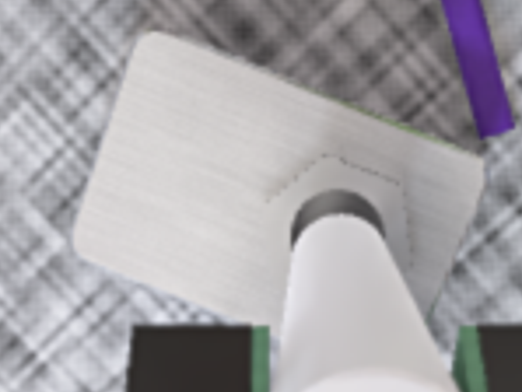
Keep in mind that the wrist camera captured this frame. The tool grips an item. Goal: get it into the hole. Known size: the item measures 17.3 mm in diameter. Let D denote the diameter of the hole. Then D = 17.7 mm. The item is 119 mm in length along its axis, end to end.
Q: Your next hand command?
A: Swing the item's tail end 4° left, pivoting on its tip. Move the item 1.0 mm left and 3.3 mm up in the image. Then push it straight in.
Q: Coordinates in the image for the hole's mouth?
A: (337, 237)
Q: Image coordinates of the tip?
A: (340, 262)
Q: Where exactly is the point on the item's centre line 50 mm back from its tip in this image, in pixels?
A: (348, 314)
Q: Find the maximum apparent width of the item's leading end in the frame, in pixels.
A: 97 px
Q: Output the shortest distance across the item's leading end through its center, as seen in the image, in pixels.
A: 95 px
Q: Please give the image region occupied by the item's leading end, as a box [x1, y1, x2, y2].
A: [292, 214, 388, 310]
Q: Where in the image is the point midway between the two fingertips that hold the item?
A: (359, 378)
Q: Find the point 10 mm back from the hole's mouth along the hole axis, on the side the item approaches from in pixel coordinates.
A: (334, 244)
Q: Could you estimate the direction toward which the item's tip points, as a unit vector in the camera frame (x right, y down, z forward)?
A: [0.04, -0.27, 0.96]
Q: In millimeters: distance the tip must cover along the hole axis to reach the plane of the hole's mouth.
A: Hard to tell when looking along the axis: about 6 to 29 mm. A side view would settle it.
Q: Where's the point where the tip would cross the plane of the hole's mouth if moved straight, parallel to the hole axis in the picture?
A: (342, 255)
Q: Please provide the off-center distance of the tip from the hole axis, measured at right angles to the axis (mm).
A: 3.5 mm
